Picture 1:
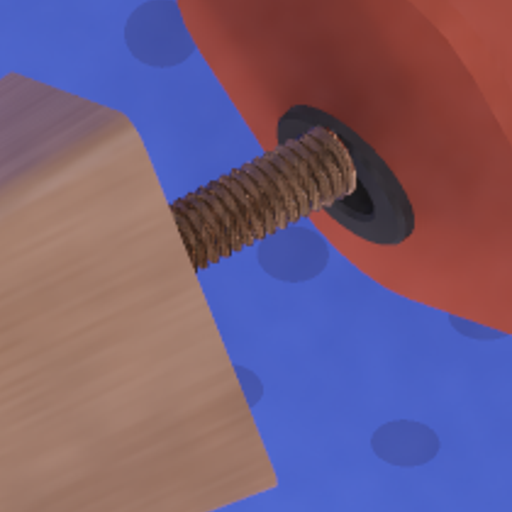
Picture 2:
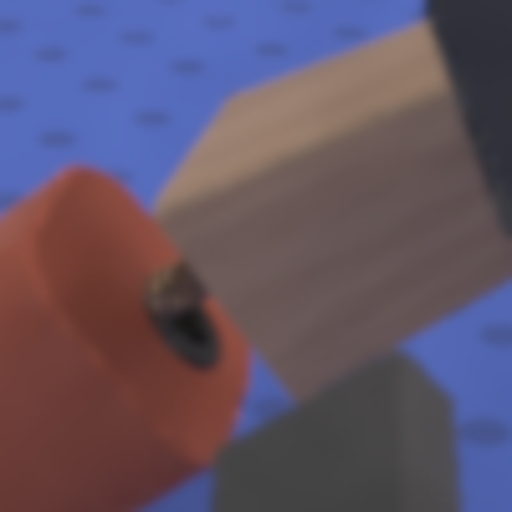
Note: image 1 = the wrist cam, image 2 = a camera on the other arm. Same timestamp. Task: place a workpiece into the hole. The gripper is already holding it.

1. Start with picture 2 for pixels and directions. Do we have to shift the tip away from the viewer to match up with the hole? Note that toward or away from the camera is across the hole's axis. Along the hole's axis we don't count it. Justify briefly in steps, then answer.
Picture 2: tip at (159, 295), hole at (188, 318)
Picture 1: tip at (335, 159), hole at (335, 182)
Let g be the gap along the axis, d the offset away from picture 2's camera, and s the offset downward in picture 2
s ≈ -4.5 mm
In picture 2 it looks -1.3 mm out along the axis: 0.9 g + 0.43 d = -1.3
In picture 1 it looks -1.4 mm across the axis (down is positive): 0.73 d - 0.69 s = -1.4
Solving: g = 1.5 mm, d = -6.2 mm
=> yes
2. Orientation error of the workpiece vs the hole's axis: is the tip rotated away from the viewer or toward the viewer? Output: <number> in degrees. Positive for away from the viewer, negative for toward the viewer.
10
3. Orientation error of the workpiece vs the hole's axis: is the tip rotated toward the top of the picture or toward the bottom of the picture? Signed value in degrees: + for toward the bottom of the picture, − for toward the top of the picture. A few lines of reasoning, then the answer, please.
Tip at (159, 295)
30 mm back along its center line: (349, 204)
If it were straight, that would be at (347, 164)
The difference has a component of 34.2 px toward the bottom of the picture
At about 8.53 px/mm, that's 34.2 / 8.53 = 4.0 mm
Its tail end leans asin(4.0 / 30) = 8° that way, so its tip points toward the top of the picture
=> -8
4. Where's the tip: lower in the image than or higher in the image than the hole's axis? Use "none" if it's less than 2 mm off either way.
higher
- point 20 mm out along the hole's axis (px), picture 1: (148, 341)
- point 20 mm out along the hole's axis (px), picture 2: (309, 236)
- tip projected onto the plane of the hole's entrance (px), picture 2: (150, 301)
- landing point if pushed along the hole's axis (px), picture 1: (350, 145)
